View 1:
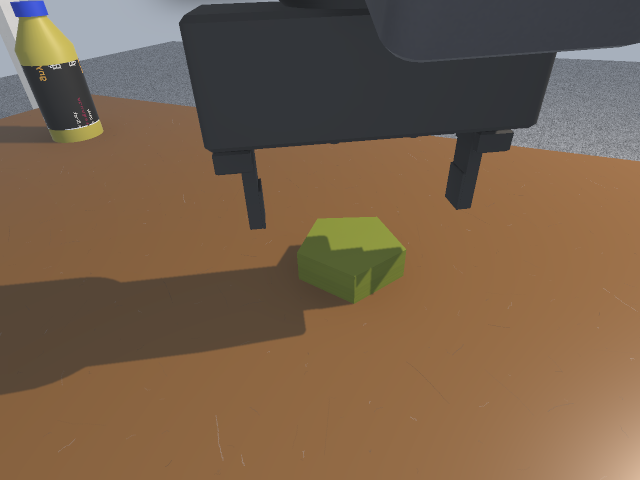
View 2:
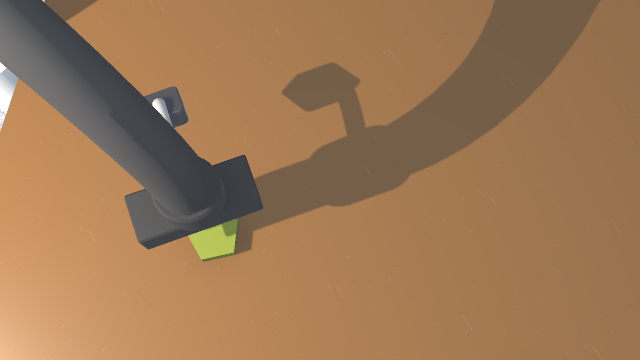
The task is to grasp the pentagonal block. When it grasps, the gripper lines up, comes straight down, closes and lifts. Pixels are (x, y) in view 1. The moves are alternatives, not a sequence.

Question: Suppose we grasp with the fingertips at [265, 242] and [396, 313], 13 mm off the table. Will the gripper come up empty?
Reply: No.

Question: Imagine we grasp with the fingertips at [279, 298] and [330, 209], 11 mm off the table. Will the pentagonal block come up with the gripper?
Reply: Yes.

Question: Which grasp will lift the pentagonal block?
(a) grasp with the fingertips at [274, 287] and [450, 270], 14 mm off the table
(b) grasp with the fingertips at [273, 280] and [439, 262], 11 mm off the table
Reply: (b)

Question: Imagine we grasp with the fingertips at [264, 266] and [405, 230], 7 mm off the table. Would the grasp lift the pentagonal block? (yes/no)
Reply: yes

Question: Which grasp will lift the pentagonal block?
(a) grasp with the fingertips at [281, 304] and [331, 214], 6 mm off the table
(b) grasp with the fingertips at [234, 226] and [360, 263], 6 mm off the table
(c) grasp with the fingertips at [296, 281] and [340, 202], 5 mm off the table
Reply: (a)

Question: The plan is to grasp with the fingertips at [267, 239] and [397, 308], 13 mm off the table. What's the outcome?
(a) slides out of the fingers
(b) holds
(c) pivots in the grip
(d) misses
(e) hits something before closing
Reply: b
